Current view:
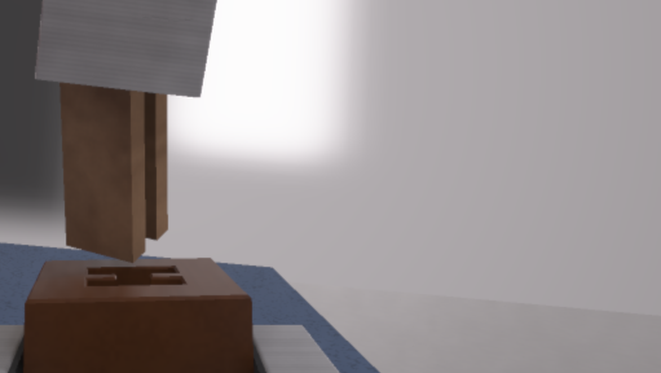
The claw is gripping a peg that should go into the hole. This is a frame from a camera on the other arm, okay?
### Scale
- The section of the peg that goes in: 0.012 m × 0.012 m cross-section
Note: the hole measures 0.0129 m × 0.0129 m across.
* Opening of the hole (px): (133, 275)
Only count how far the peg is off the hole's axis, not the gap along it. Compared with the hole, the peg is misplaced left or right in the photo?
Left
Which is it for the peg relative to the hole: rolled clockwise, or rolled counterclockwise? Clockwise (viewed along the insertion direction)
Clockwise
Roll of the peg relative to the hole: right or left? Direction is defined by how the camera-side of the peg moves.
Left
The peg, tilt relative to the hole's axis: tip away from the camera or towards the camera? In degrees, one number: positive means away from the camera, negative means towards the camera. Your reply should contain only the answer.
19.4
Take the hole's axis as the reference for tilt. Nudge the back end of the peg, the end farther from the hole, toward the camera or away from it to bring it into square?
Away from it
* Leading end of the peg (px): (118, 237)
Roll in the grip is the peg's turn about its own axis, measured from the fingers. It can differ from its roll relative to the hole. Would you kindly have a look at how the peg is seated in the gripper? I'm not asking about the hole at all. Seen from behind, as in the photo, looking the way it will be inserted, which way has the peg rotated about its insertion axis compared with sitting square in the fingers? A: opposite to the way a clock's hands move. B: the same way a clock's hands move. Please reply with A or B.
B
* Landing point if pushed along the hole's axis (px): (118, 260)
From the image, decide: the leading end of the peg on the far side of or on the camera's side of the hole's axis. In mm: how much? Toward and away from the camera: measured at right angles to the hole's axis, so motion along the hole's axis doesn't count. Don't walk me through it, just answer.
Far side, 12.3 mm
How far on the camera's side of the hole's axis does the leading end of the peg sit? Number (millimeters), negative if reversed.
-12.3
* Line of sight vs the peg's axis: 63.0 degrees
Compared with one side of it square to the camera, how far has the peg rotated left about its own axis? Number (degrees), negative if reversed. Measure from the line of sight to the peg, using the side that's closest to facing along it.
30.5
